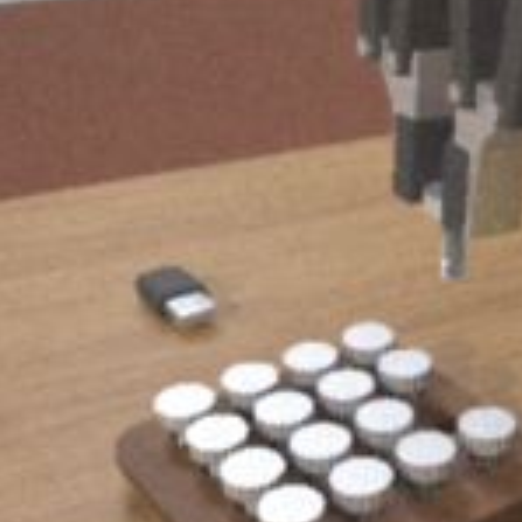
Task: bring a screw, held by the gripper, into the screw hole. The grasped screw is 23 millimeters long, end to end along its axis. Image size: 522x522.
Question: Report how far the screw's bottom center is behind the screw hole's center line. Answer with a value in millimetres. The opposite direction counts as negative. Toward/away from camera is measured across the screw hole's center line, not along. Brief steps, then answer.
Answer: Bottom at (452, 276), screw hole at (444, 424)
Gap along the axis ≈ 43.0 mm
Pushed straight in, it lands at (455, 420)
Its miss has a component of 3.7 px away from the viewer
Scale that way ≈ 2.08 px/mm
Offset = 3.7 / 2.08 = 1.8 mm
Answer: 1.8
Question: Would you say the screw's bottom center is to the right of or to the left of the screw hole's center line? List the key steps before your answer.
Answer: Bottom at (452, 276), screw hole at (444, 424)
Gap along the axis ≈ 43.0 mm
Pushed straight in, it lands at (455, 420)
Its miss has a component of 10.2 px to the right
Scale that way ≈ 3.76 px/mm
Offset = 10.2 / 3.76 = 2.7 mm
Answer: right
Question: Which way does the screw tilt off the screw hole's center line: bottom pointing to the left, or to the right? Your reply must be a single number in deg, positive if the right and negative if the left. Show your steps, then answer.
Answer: Bottom at (452, 276)
10 mm back along its center line: (452, 239)
If it were straight, that would be at (452, 239)
The difference has a component of 0.8 px to the right
At about 4.1 px/mm, that's 0.8 / 4.1 = 0.2 mm
Its back end leans asin(0.2 / 10) = 1° that way, so its bottom points to the left
Answer: -1
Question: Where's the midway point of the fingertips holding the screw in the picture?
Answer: (455, 210)
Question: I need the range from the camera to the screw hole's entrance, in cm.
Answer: 31.3 cm
